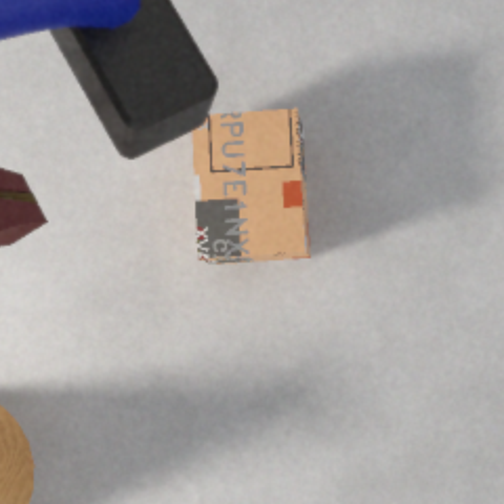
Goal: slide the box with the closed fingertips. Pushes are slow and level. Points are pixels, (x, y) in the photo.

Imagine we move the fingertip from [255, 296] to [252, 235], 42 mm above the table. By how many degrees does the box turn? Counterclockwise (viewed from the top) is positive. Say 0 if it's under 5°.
0
